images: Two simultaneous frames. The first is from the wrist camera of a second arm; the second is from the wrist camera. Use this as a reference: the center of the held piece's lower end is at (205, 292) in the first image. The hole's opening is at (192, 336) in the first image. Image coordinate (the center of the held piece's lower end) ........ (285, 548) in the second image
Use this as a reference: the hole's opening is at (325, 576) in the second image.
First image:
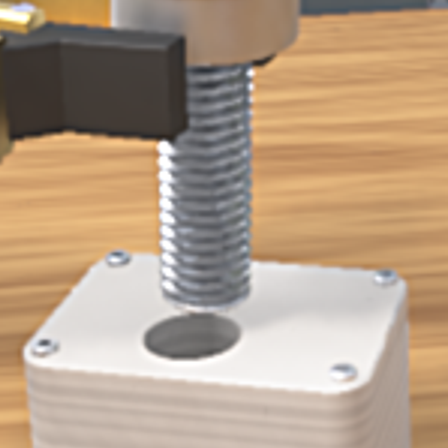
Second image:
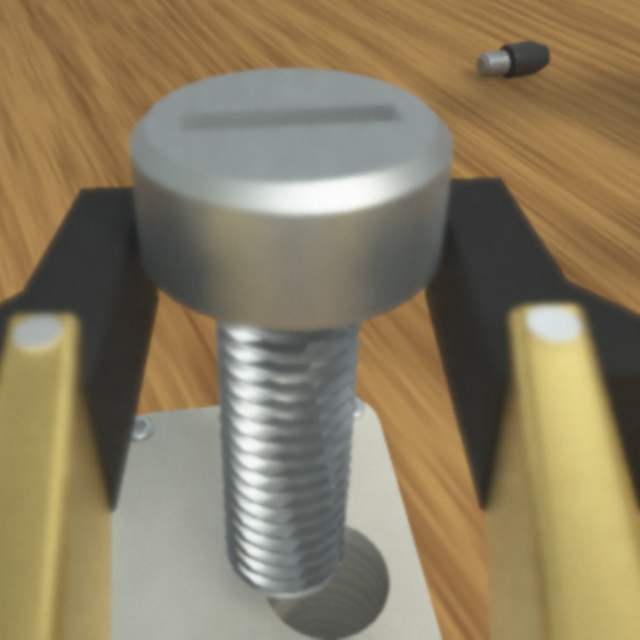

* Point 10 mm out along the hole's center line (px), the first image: (189, 294)
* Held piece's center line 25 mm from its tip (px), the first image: (205, 189)
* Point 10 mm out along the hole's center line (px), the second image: (326, 542)
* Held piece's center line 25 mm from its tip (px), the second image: (286, 440)
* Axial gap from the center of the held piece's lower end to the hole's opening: 7.2 mm
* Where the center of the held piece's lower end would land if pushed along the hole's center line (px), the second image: (286, 573)
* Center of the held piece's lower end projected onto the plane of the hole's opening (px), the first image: (207, 322)
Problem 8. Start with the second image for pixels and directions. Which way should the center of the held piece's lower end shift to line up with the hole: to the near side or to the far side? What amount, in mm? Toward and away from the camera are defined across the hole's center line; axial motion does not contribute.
0.5 mm to the near side
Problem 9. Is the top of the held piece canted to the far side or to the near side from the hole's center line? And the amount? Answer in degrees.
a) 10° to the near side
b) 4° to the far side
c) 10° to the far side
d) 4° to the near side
b
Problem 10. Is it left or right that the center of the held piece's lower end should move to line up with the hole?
Right
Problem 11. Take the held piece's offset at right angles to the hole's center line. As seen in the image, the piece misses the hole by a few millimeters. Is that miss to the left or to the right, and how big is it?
To the left, 6.8 mm
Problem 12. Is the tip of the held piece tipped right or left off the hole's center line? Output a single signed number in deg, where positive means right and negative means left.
-2
